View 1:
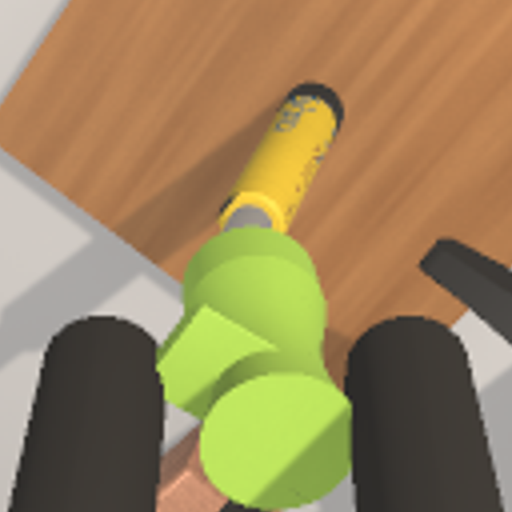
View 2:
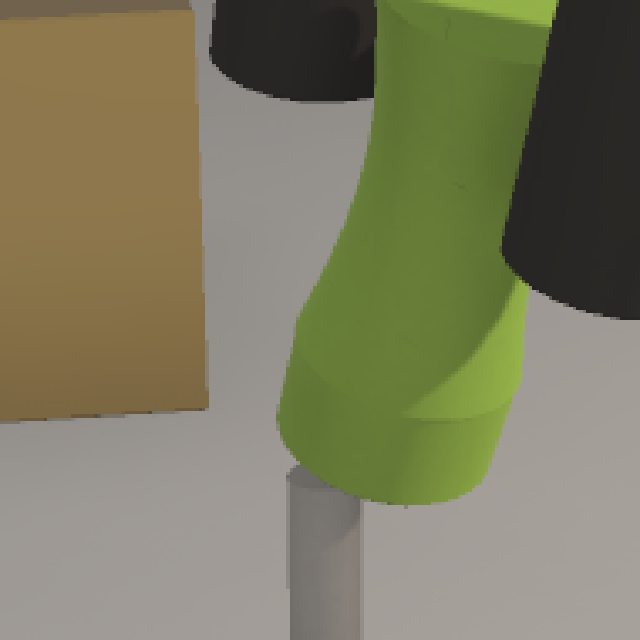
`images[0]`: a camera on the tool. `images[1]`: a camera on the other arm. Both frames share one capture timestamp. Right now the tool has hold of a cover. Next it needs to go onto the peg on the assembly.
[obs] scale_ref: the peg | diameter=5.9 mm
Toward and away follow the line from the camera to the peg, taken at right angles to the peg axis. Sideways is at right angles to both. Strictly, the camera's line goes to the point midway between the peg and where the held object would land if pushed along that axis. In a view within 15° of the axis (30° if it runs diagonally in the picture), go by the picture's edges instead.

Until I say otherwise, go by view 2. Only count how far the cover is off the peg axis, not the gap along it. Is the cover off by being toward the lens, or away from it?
Toward the lens, 2.7 mm.
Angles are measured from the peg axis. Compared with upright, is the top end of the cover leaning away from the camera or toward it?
toward
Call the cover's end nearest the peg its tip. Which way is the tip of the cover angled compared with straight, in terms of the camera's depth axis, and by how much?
Away from the camera, 15°
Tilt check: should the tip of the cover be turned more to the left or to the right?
right
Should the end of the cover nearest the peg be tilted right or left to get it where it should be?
right
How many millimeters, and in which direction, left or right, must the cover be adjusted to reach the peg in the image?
4.5 mm, left
